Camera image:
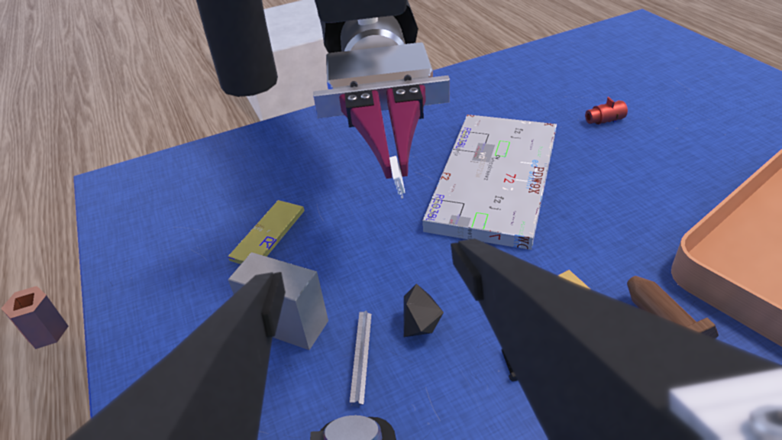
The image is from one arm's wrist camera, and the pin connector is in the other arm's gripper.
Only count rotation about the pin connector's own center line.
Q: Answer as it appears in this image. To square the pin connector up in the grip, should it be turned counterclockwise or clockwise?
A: clockwise

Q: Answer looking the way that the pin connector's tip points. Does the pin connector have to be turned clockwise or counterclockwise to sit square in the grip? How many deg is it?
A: 10.0° counterclockwise
